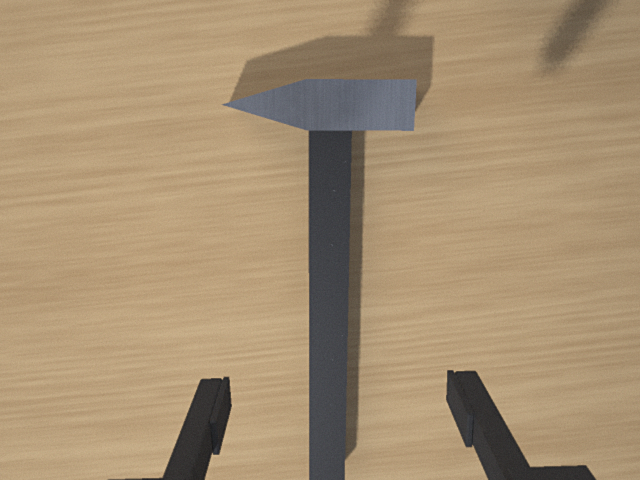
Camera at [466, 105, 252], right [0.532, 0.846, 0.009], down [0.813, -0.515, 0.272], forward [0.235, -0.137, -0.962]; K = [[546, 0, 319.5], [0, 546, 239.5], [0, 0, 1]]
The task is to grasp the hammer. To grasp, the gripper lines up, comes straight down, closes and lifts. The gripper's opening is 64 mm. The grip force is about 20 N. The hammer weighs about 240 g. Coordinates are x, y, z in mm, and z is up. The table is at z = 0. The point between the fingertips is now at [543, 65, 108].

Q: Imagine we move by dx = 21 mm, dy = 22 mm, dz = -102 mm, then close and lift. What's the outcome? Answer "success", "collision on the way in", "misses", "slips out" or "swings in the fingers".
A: collision on the way in

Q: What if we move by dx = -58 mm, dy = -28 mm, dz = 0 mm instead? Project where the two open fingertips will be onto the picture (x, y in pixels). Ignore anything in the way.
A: [30, 283] and [259, 276]

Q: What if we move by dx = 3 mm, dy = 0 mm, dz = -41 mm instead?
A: [252, 338] and [425, 333]
